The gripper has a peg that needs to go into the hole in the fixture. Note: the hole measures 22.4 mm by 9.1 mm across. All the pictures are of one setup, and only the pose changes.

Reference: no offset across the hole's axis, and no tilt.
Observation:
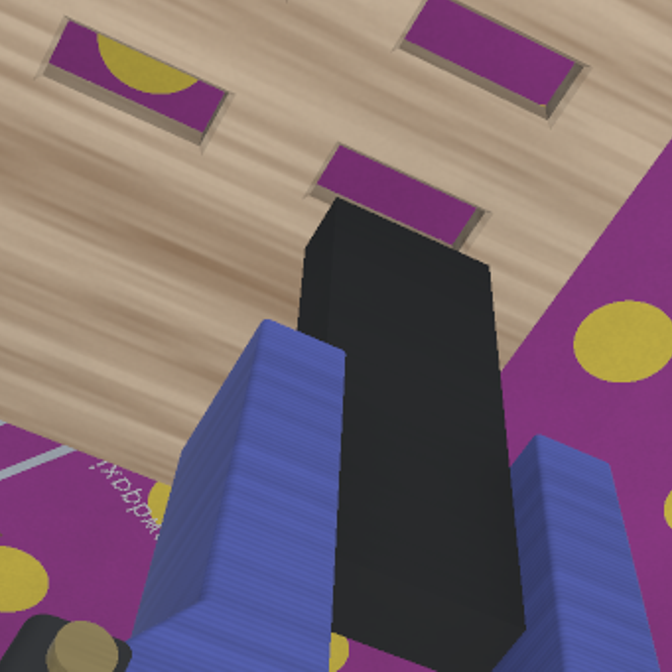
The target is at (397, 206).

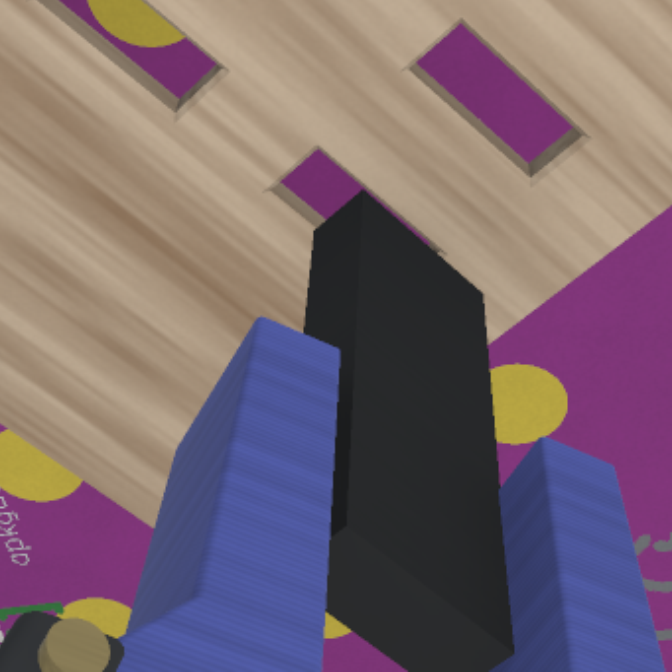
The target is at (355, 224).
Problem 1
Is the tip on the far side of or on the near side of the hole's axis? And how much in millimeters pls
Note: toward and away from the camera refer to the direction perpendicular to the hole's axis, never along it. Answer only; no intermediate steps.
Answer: 2 mm to the far side
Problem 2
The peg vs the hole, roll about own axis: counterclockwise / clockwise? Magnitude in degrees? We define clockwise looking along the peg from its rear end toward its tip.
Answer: 0.7 degrees clockwise

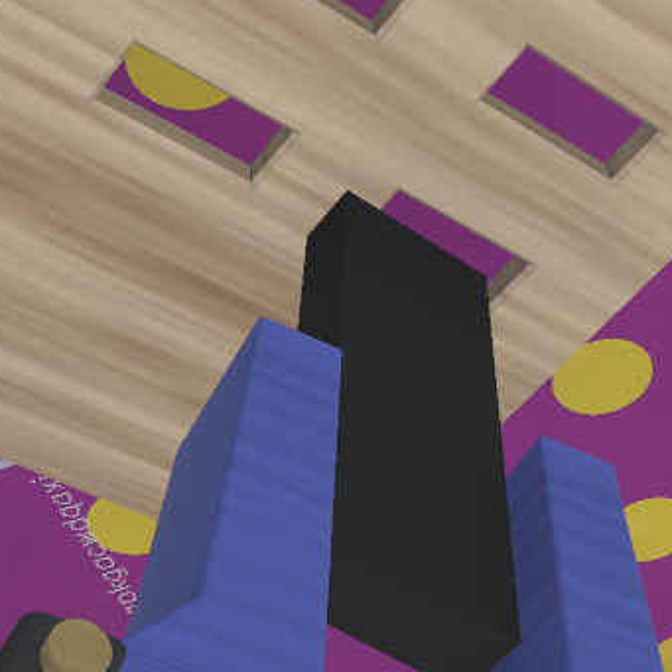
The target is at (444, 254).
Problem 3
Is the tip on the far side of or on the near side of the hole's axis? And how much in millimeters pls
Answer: 3 mm to the near side
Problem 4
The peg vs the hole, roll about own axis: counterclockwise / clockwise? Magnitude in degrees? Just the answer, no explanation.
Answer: 1.0 degrees counterclockwise

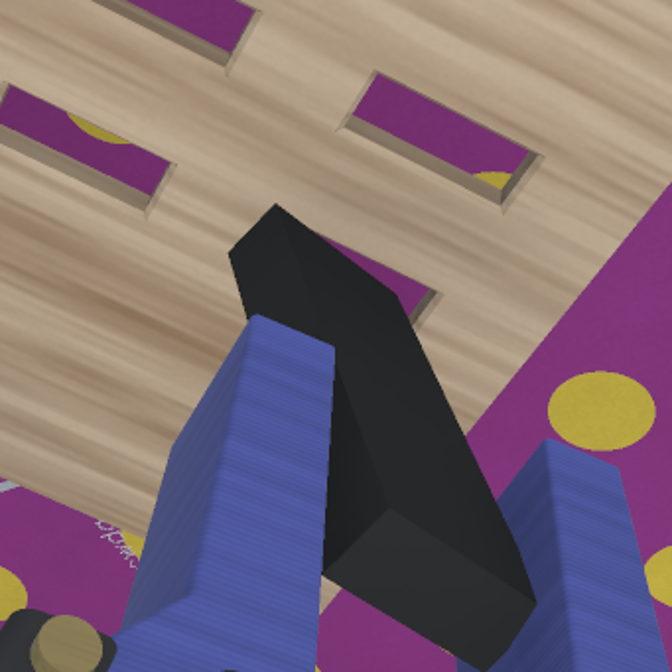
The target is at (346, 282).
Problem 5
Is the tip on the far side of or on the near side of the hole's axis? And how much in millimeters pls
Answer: 3 mm to the near side
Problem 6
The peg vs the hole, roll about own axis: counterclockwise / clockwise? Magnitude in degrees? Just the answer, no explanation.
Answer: 17.7 degrees clockwise

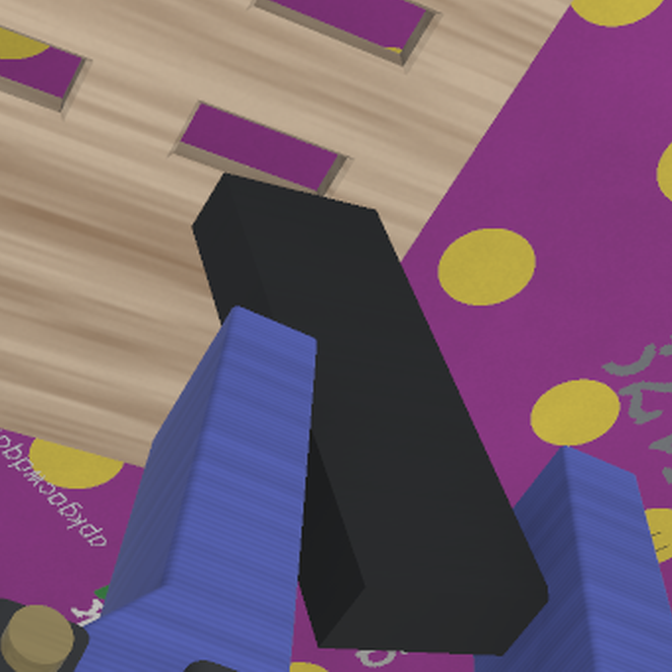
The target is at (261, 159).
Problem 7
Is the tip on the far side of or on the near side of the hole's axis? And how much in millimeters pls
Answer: 5 mm to the near side
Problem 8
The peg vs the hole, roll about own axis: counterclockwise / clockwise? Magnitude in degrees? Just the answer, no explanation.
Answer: 1.6 degrees clockwise

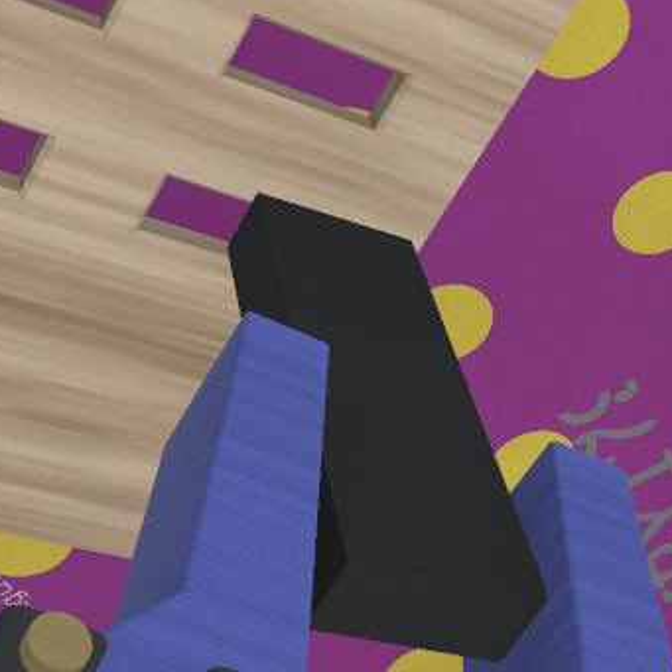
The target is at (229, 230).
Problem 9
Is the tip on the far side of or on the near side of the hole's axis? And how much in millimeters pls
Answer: 3 mm to the near side
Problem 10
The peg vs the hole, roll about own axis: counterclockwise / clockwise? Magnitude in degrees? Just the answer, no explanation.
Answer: 1.1 degrees counterclockwise

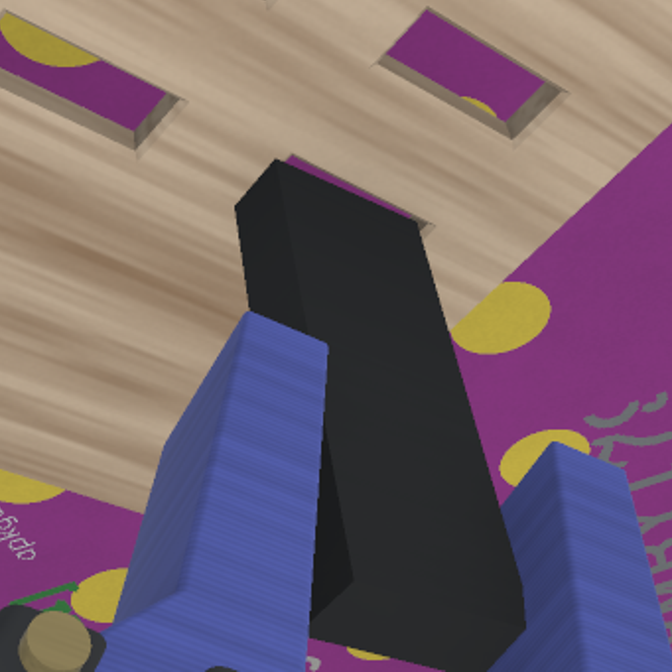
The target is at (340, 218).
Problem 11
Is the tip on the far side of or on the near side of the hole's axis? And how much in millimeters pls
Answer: 1 mm to the near side
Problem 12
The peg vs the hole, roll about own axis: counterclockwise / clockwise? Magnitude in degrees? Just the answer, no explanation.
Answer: 2.3 degrees counterclockwise

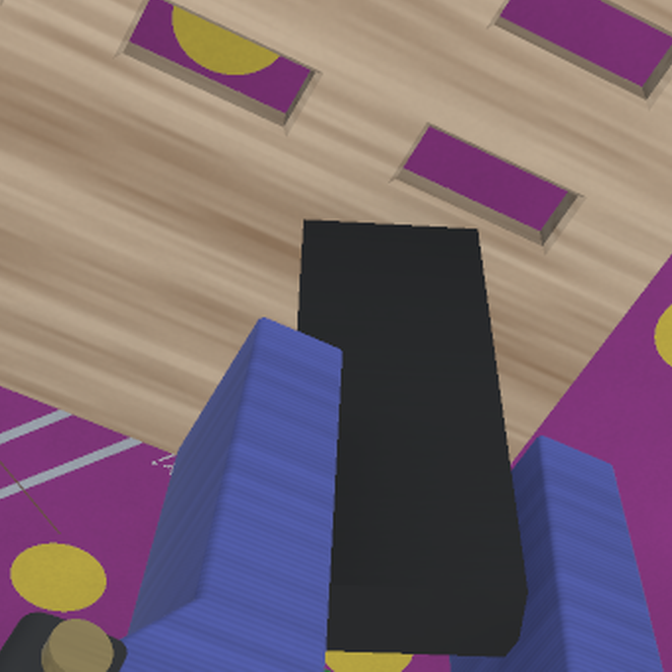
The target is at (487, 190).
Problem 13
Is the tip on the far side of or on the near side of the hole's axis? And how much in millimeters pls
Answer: 4 mm to the far side
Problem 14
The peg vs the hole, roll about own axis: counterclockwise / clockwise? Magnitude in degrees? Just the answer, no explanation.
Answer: 23.5 degrees counterclockwise
